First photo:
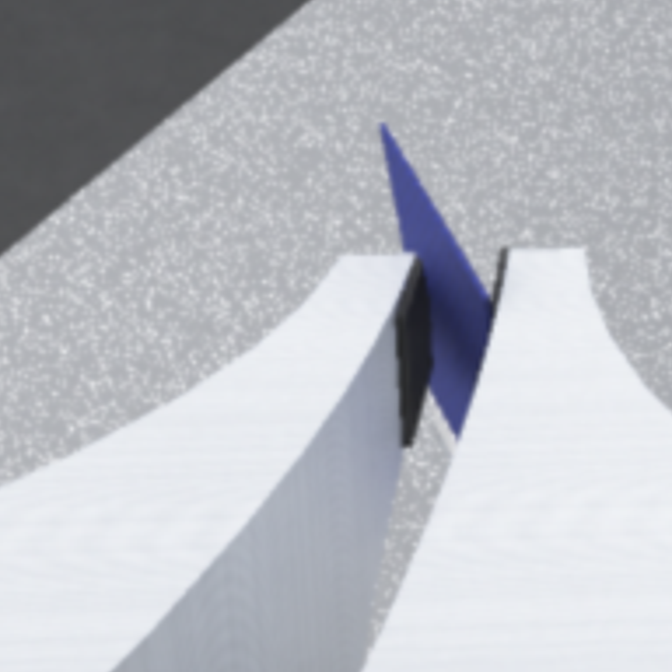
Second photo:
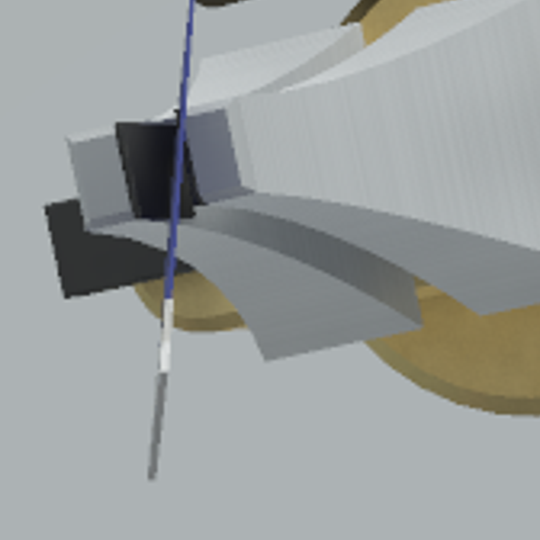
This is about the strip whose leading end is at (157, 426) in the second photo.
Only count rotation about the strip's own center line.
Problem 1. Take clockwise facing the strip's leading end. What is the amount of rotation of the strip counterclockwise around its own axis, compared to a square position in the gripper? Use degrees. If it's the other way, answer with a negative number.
-28
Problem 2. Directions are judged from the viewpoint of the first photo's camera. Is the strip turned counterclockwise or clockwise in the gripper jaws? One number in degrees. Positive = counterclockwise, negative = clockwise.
28
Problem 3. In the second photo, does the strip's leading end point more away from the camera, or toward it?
Toward
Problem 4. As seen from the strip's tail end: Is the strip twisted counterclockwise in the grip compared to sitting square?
Yes
